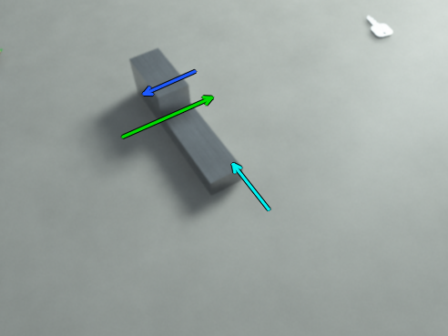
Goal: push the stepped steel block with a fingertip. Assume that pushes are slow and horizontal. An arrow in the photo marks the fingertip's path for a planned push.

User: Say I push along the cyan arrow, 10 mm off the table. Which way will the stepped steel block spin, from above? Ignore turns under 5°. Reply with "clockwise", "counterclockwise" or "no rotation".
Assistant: no rotation
